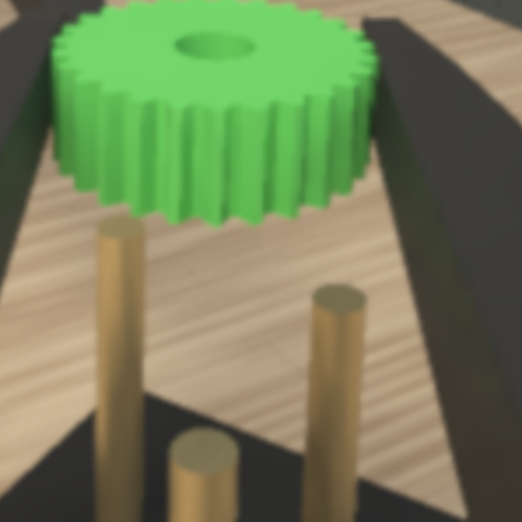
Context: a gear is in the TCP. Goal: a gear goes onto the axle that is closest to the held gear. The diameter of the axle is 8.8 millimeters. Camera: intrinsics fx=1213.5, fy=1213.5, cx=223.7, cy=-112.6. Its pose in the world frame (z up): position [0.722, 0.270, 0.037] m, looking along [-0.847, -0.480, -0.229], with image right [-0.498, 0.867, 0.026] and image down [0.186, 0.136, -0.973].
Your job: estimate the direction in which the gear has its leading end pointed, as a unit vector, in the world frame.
[0.01, 0.00, -1.00]

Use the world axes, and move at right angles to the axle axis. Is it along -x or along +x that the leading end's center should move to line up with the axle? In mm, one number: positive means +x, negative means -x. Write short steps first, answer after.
Move right ≈ 0.0 mm, along [-0.50, 0.87, 0.00]
Move farther from the camera ≈ -0.1 mm, along [-0.87, -0.50, 0.00]
x: 0.0 × -0.5 + -0.1 × -0.87 = 0.1 mm
Answer: 0.1

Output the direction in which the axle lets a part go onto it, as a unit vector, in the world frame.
[0.00, 0.00, -1.00]
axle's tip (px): [204, 451]
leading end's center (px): [211, 148]
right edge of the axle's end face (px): [237, 451]
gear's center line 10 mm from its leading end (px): [213, 71]
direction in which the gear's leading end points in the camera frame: [-0.03, 0.97, 0.23]

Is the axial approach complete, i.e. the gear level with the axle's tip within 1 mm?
no
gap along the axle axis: 43.0 mm
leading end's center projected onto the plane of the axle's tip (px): [204, 450]
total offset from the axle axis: 0.1 mm
